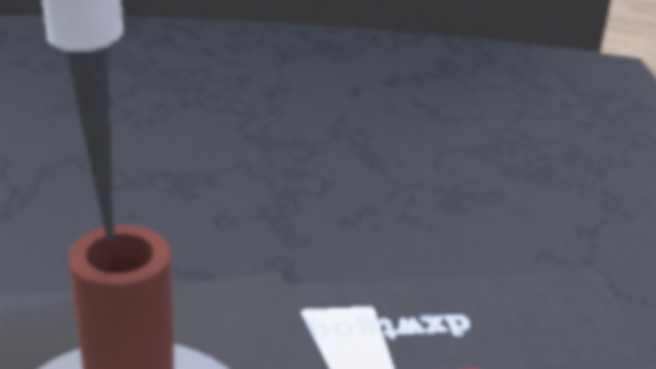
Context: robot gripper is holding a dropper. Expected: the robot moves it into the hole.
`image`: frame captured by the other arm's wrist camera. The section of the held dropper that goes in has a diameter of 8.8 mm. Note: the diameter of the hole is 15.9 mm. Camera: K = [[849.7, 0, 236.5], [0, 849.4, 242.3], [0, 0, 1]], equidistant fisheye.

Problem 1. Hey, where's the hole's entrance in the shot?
(119,253)
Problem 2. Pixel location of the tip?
(110,238)
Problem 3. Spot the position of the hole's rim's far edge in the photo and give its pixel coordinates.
(118,233)
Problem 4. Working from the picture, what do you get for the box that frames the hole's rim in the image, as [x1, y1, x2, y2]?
[85, 233, 154, 273]
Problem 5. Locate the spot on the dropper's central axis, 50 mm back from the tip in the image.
(84,25)
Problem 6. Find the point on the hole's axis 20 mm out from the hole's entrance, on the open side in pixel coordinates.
(114,177)
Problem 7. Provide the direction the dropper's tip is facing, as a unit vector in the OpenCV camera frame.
[0.02, 0.80, 0.59]
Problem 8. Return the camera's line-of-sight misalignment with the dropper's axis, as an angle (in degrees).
54°
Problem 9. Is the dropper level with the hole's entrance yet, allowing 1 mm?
No
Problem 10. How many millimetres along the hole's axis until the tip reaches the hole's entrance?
7 mm
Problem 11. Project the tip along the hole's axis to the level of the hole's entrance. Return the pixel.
(112,264)
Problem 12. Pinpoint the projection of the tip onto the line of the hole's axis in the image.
(117,227)
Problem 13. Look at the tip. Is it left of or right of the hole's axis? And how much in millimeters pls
Left, 2 mm
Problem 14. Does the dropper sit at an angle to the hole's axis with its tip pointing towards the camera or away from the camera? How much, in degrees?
Away, 1°
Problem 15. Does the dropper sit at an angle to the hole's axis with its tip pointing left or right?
Right
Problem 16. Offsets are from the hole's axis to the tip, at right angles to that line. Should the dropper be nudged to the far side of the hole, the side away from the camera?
Yes
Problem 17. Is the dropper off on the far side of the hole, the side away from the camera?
No
